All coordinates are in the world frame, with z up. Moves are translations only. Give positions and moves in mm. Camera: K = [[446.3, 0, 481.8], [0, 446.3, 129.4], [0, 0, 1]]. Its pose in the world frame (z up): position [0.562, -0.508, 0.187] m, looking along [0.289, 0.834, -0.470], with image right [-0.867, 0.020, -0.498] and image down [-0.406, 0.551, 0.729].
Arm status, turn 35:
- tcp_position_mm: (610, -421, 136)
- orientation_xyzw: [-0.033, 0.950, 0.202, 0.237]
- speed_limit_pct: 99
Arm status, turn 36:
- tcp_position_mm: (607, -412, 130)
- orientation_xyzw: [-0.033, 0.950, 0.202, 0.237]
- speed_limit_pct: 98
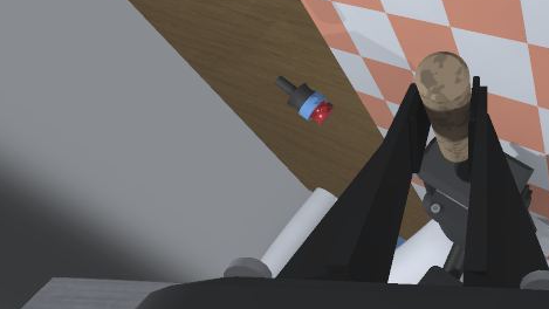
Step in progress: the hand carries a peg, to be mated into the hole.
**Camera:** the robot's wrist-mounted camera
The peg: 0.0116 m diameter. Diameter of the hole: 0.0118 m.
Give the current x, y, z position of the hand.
(607, -412, 130)

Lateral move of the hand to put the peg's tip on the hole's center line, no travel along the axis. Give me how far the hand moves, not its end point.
(-5, 1, 0)
